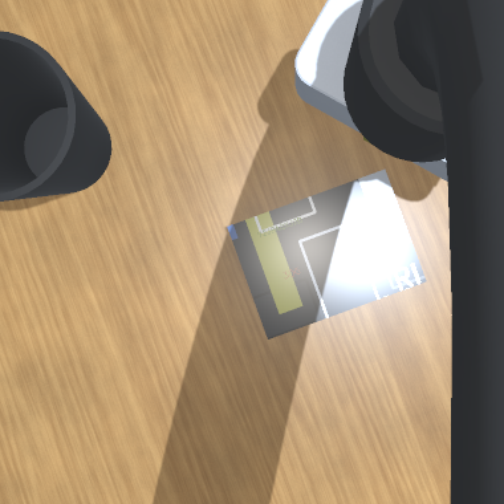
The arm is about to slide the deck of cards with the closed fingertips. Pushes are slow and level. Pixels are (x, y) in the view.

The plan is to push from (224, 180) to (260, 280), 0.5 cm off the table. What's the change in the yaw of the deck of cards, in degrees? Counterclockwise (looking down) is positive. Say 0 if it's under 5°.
36
